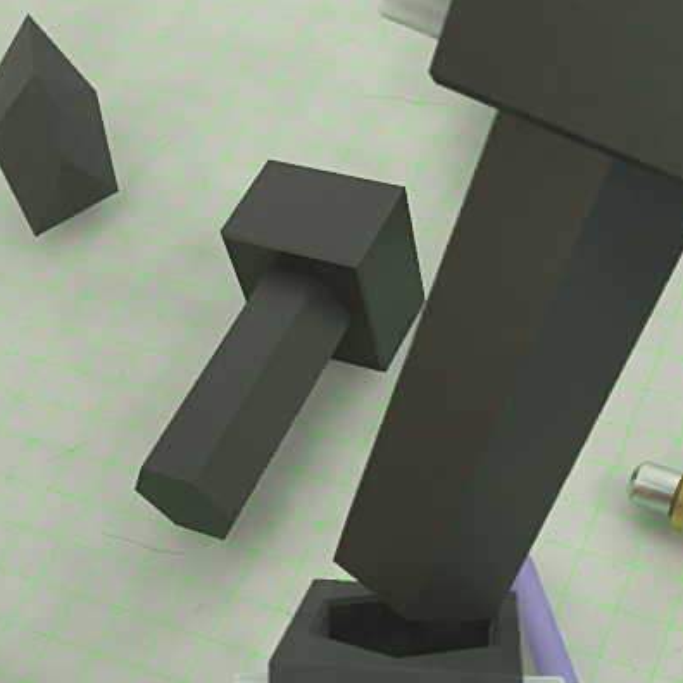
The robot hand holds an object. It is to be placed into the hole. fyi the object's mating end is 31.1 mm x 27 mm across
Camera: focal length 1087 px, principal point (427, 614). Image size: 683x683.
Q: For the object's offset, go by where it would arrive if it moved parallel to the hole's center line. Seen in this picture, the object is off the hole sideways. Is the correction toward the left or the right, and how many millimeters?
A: Toward the left, 2 mm
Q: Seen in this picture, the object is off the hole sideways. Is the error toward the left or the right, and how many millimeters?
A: Toward the right, 2 mm
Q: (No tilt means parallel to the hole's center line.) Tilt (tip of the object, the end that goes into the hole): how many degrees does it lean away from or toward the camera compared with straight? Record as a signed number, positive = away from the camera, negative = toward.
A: 21°
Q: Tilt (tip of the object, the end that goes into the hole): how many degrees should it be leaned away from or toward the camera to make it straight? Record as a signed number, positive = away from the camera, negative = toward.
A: -21°
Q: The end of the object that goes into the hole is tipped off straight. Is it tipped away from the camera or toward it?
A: away
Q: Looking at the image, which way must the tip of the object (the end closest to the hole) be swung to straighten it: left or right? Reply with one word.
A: right
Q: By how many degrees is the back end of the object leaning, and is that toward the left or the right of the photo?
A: 17°, toward the right.
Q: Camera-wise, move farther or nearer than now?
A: Nearer
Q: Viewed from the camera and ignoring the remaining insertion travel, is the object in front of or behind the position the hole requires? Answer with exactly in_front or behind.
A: behind
